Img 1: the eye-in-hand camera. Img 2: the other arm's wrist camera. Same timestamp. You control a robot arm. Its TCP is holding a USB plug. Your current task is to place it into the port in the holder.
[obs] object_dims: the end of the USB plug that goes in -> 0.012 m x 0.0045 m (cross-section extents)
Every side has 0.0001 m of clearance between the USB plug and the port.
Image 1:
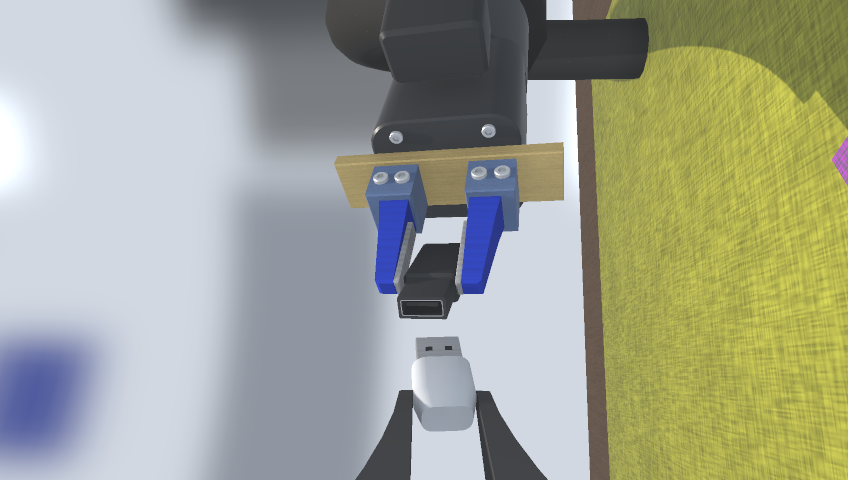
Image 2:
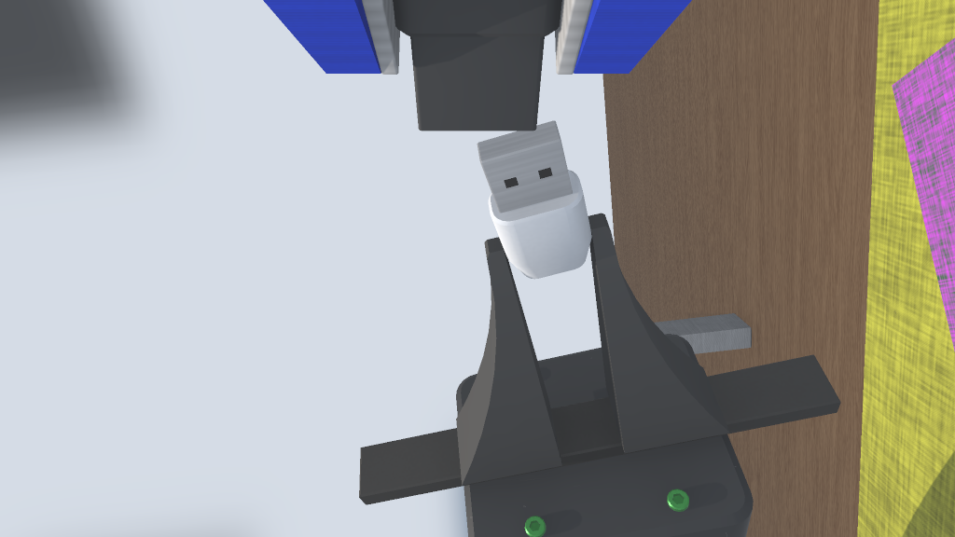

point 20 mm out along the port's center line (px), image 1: (405, 343)
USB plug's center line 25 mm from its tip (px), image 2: (548, 242)
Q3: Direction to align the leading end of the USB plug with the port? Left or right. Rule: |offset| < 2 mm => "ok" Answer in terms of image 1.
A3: left
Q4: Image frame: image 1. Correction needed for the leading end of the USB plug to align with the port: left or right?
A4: left
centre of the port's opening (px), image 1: (421, 308)
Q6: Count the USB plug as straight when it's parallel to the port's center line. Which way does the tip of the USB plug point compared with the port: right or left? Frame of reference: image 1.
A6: Left
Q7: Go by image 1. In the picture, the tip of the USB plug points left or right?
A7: left
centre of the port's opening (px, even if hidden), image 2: (477, 113)
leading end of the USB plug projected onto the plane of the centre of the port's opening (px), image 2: (521, 85)
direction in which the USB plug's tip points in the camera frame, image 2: [-0.26, -0.56, -0.79]
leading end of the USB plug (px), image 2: (517, 140)
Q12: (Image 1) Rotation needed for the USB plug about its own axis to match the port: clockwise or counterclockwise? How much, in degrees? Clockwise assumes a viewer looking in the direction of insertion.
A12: counterclockwise, 6.3°
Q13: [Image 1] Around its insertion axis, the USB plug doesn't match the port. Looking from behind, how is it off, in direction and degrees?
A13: Clockwise by 6.3°
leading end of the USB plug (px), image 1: (436, 343)
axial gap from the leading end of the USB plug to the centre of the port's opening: 9.3 mm
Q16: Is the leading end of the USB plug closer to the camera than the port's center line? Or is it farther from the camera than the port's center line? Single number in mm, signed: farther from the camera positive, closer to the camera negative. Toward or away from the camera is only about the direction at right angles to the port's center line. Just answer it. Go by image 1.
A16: 3.0
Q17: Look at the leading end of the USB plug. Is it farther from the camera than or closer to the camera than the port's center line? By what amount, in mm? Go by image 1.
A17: farther, 3.0 mm
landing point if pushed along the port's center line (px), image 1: (443, 326)
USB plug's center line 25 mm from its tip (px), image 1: (445, 404)
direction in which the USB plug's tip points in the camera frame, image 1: [-0.06, -0.40, 0.92]
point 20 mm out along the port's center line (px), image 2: (477, 222)
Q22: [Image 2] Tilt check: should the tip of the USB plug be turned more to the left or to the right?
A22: right
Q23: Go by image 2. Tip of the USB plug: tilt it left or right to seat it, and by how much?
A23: Right by 15.1°
